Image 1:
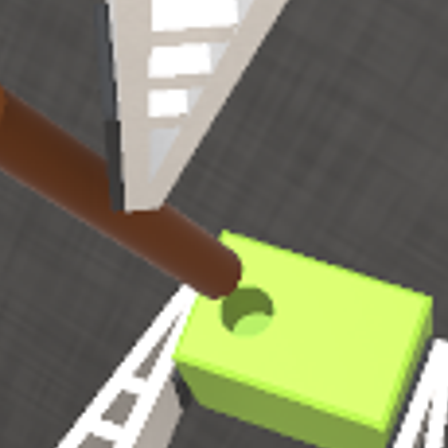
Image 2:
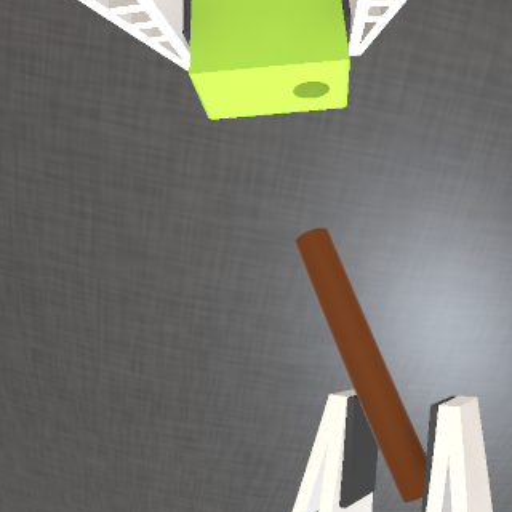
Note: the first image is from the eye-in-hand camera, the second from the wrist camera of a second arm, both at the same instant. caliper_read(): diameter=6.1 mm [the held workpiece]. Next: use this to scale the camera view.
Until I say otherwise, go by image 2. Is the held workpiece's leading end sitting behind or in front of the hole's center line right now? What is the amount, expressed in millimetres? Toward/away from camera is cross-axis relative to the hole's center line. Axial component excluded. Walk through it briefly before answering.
Image 2: tip at [311, 236], hole at [311, 90]
Image 1: tip at [217, 273], hole at [246, 311]
Let g be the gap along the axis, d the offset away from image 2's camera, and s the offset to the right in image 2
s ≈ -2.4 mm
In image 2 it looks 24.4 mm out along the axis: 0.88 g + 0.47 d + 0.01 s = 24.4
In image 1 it looks -1.4 mm across the axis (right is positive): 0.65 d - 0.76 s = -1.4
Solving: g = 30.4 mm, d = -5.0 mm
=> 5.0 mm in front
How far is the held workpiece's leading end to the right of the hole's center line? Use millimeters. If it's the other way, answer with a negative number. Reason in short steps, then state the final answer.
Tip at [311, 236], hole at [311, 90]
Gap along the axis ≈ 30.3 mm
Pushed straight in, it lands at [297, 79]
Its miss has a component of 12.4 px to the left
Scale that way ≈ 5.17 px/mm
Offset = 12.4 / 5.17 = 2.4 mm
=> -2.4
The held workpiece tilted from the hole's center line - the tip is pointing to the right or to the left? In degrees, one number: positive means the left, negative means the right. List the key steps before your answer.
Tip at [311, 236]
30 mm back along its center line: [381, 402]
If it were straight, that would be at [328, 414]
The difference has a component of 52.5 px to the right
At about 6.45 px/mm, that's 52.5 / 6.45 = 8.1 mm
Its back end leans asin(8.1 / 30) = 16° that way, so its tip points to the left
=> 16
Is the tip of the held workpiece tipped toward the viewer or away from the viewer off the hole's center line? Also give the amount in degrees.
8° away
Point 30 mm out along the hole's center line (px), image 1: [214, 227]
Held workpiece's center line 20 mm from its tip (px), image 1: [129, 213]
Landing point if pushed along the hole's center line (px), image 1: [250, 351]
